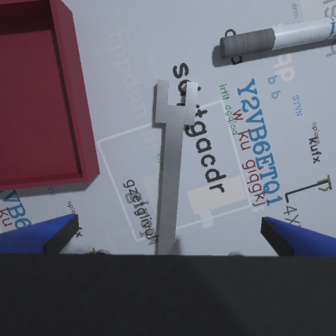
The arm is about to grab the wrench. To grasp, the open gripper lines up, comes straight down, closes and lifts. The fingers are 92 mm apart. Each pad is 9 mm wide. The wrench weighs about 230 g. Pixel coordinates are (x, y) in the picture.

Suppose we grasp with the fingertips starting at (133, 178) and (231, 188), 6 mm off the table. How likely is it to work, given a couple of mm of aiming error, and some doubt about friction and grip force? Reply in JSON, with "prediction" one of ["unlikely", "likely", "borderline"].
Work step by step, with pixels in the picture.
Way in: clear.
The fingers overlap it by 3 mm from their tips.
Width at the pads: 15 mm
Once gripped, the pads press on it head-on.
Weight: about 230 g
Center of mass: (171, 176), 5 mm horizontally from the middle of where it's gripped
The pads can hold that.
Answer: {"prediction": "likely"}
